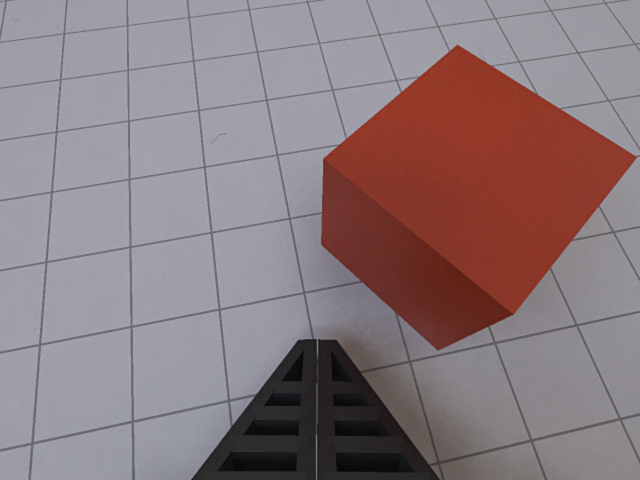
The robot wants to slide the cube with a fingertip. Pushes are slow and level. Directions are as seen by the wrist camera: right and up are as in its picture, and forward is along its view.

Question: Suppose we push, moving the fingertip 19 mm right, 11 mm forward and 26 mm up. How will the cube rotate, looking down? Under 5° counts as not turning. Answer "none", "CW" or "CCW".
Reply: CW

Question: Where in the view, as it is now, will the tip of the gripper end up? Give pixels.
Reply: (386, 248)

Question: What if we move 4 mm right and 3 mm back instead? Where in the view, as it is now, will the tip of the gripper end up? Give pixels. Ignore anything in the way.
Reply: (331, 356)

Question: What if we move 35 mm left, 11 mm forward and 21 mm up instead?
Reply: (192, 266)
